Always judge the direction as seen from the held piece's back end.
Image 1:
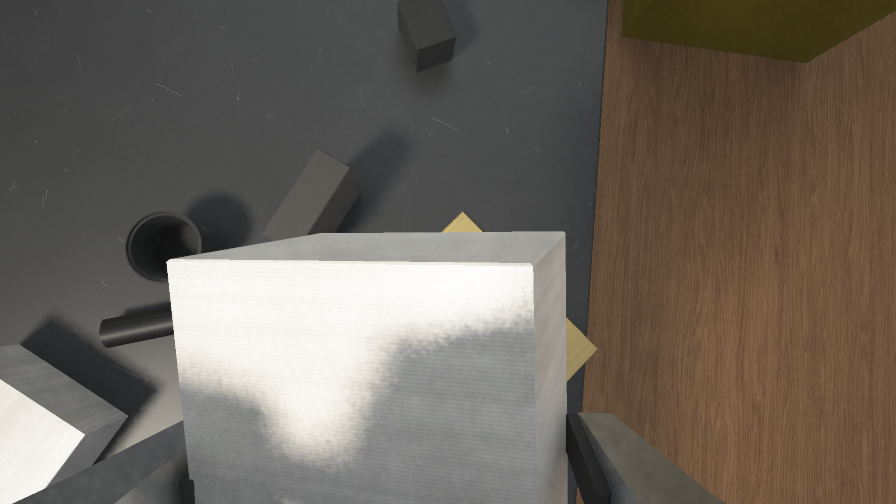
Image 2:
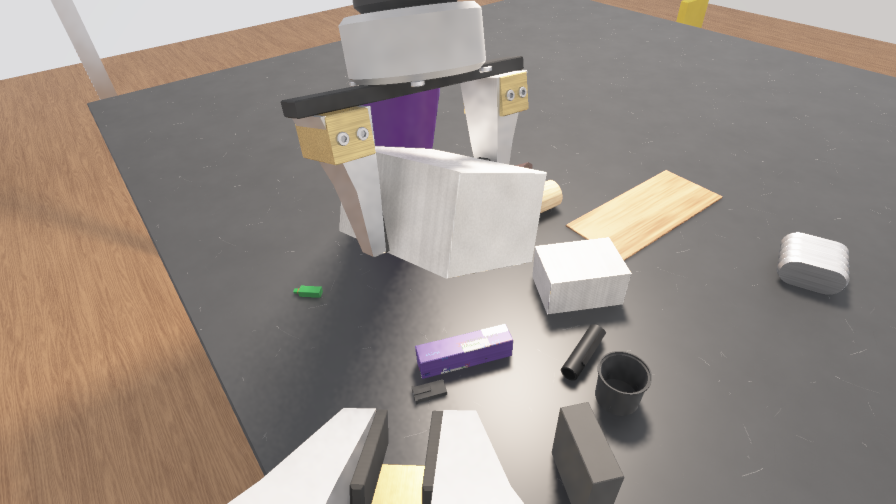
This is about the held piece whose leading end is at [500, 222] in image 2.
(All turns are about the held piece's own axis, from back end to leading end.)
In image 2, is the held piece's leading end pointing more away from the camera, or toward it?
toward

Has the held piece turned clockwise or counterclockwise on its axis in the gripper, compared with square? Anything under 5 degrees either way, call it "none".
counterclockwise
